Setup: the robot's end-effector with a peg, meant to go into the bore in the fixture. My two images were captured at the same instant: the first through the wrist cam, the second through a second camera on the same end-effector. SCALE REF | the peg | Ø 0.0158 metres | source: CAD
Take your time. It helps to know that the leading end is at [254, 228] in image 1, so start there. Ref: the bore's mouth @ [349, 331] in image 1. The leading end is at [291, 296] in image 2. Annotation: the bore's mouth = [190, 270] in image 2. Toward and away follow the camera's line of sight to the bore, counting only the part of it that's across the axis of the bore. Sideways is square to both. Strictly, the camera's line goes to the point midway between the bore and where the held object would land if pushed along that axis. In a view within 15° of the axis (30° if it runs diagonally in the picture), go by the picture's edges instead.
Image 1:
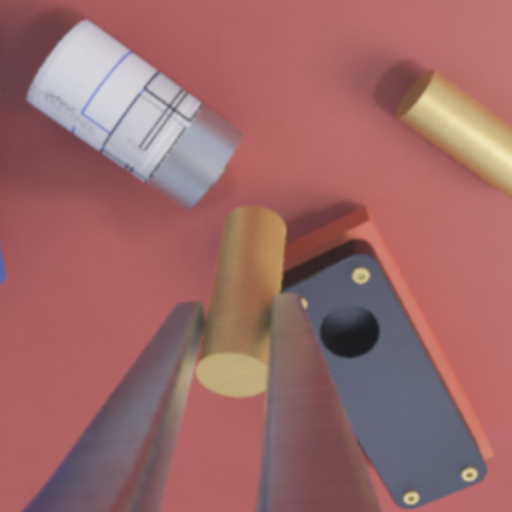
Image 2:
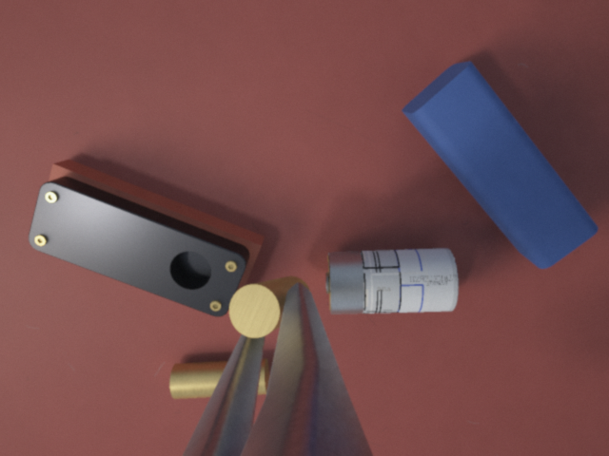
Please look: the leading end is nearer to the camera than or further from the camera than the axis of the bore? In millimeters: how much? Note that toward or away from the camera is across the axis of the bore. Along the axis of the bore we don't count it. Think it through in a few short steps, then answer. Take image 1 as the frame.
Image 1: leading end at [254, 228], bore at [349, 331]
Image 2: leading end at [291, 296], bore at [190, 270]
Let g be the gap along the axis, d the offset away from image 1's camera, and s the offset to the right in image 1
s ≈ -24.2 mm
In image 1 it looks -28.5 mm out along the axis: 0.51 g + 0.86 d + 0.11 s = -28.5
In image 2 it looks -12.0 mm out along the axis: 0.46 g - 0.21 d + 0.86 s = -12.0
Solving: g = 4.3 mm, d = -32.6 mm
Answer: 32.6 mm nearer

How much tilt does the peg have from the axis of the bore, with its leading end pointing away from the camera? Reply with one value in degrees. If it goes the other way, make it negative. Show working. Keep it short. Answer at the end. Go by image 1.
If it were straight, the peg would be seen about 22° from end-on
It's seen about 45° from end-on
Its tail end leans 45 - 22 = 23° further from the camera, so its leading end points nearer to the camera
Answer: -23
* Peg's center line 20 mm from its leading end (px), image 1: [246, 289]
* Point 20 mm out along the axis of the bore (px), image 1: [356, 373]
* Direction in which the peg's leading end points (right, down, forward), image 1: [0.07, -0.65, 0.76]
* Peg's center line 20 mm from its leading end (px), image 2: [276, 302]
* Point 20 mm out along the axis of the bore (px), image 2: [175, 292]
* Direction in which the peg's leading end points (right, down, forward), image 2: [0.23, 0.05, 0.97]
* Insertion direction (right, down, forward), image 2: [0.02, -0.30, 0.95]
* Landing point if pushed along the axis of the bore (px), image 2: [291, 291]
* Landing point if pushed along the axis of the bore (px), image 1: [255, 222]
